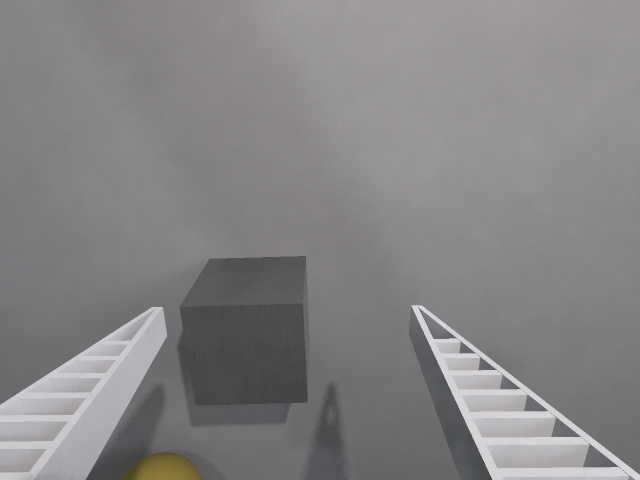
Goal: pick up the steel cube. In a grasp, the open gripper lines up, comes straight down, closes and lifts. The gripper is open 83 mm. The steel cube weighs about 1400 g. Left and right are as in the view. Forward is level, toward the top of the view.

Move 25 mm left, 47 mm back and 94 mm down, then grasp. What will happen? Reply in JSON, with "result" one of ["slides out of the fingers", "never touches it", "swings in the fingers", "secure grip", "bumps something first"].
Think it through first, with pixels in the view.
Open fingertips: (187, 306) and (327, 306)
Their height above the table: 8 mm
Way in: clear.
The fingers overlap it by 48 mm from their tips.
Width at the pads: 56 mm
Once gripped, the pads press on it head-on.
Weight: about 1400 g
Center of mass: (254, 325), 1 mm horizontally from the middle of where it's gripped
The pads can hold that.
Answer: {"result": "secure grip"}

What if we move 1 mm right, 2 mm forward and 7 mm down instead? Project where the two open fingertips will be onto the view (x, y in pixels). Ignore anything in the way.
(173, 307) and (408, 305)

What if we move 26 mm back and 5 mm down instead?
(178, 376) and (401, 374)
